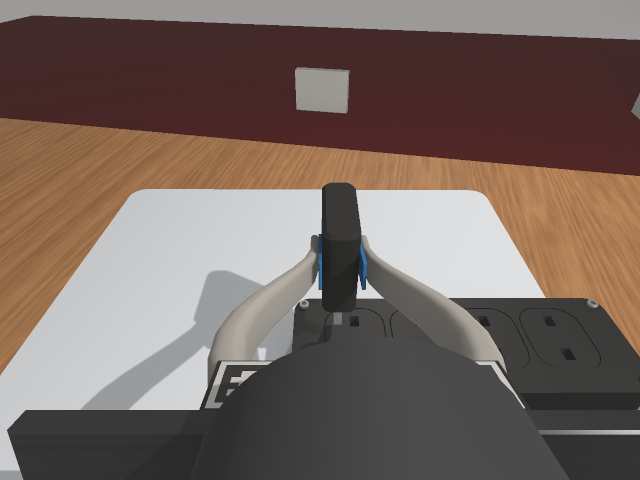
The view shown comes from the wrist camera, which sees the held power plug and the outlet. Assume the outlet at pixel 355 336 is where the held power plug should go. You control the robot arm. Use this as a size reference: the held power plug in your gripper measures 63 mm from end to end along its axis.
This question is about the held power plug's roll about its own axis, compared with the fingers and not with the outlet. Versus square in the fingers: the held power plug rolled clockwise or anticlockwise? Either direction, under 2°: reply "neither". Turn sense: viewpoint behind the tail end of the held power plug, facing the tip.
neither
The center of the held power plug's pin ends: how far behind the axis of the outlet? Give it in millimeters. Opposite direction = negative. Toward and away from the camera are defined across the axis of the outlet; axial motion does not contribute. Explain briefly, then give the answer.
Tip at [336, 304], outlet at [355, 336]
Gap along the axis ≈ 14.3 mm
Pushed straight in, it lands at [336, 322]
Its miss has a component of 13.3 px away from the viewer
Scale that way ≈ 1.44 px/mm
Offset = 13.3 / 1.44 = 9.2 mm
Answer: 9.2
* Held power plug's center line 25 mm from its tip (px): [338, 269]
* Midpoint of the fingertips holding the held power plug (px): [338, 245]
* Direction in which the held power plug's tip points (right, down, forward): [0.00, 0.79, 0.62]
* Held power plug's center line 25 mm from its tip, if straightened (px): [337, 269]
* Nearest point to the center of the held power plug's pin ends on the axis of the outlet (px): [356, 319]
